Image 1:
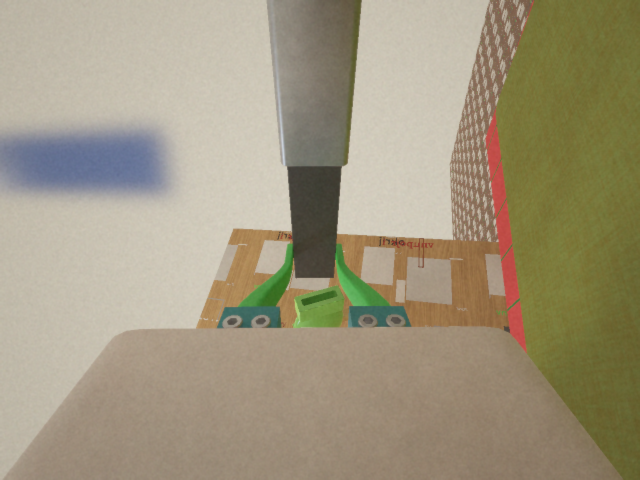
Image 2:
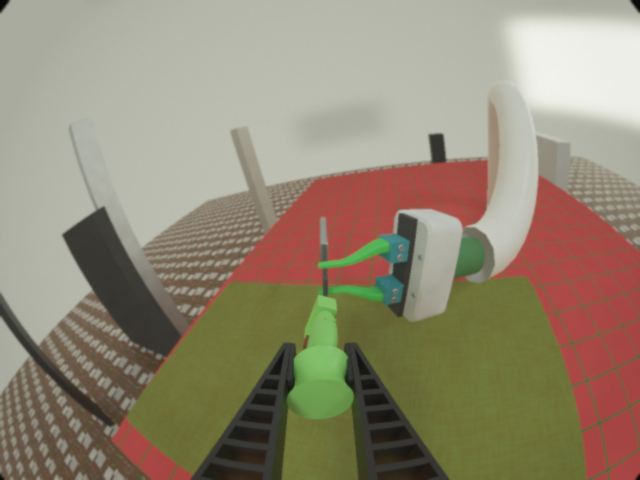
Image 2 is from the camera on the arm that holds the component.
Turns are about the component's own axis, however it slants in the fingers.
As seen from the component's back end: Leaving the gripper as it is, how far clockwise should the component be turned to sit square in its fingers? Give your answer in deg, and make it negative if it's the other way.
-18

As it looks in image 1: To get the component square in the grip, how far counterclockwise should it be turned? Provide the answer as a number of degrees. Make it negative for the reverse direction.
-18

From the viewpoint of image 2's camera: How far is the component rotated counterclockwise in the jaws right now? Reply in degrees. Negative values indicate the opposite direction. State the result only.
-18

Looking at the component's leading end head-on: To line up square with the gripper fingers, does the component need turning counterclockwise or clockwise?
Clockwise
